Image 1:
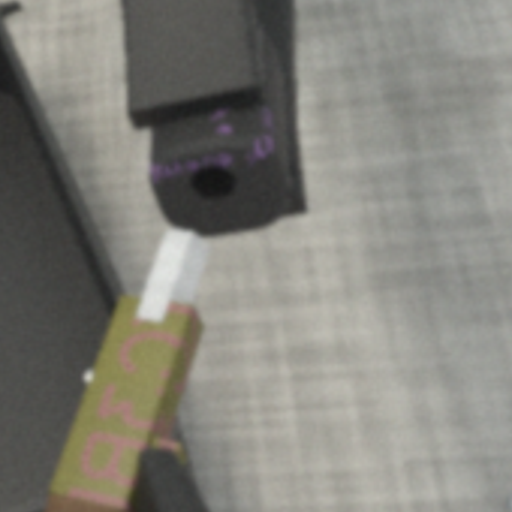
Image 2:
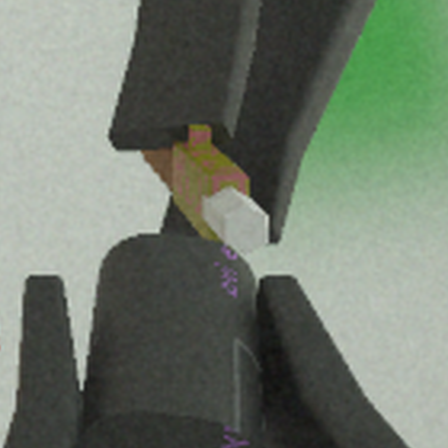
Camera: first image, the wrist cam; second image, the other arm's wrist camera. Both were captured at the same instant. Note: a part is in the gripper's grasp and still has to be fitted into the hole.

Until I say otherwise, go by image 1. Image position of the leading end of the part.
(186,243)
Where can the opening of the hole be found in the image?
(213,182)
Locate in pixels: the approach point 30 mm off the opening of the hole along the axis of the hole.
(213,339)
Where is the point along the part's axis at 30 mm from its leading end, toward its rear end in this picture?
(111,458)
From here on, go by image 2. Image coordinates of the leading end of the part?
(246,229)
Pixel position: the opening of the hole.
(194,305)
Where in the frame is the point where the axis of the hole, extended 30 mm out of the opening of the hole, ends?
(197,168)
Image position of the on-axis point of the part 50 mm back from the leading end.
(174,154)
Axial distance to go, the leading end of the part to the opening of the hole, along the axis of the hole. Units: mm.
19.2 mm
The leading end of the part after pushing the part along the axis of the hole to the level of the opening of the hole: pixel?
(250,324)
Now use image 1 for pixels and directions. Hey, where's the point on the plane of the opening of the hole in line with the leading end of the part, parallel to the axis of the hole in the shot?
(188,150)
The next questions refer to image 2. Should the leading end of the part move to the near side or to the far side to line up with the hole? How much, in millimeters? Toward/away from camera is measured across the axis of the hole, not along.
near side, 2.0 mm
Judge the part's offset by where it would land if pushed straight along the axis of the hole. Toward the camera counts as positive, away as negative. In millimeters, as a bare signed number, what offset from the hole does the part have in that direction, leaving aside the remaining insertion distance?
-2.0
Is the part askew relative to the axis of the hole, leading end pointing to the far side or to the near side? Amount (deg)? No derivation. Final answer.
near side, 18.3°
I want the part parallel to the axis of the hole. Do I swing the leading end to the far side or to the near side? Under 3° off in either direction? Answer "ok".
far side
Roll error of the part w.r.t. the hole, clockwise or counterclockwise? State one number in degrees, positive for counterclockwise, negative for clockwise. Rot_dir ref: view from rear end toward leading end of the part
-2.8
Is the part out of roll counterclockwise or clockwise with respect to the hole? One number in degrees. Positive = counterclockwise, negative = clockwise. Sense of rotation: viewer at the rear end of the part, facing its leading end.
-2.8
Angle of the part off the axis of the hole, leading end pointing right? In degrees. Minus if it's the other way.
11.5
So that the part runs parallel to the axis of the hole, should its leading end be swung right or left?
left
